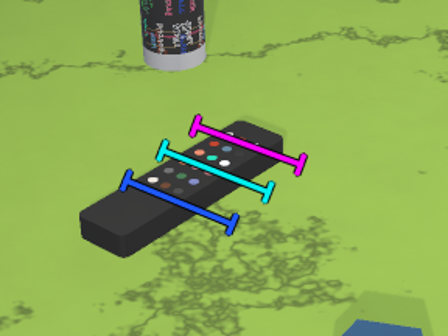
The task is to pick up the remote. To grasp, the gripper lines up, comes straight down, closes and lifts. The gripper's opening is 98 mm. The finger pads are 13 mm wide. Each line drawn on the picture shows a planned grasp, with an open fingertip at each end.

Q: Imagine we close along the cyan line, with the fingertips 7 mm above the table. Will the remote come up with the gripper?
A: Yes.
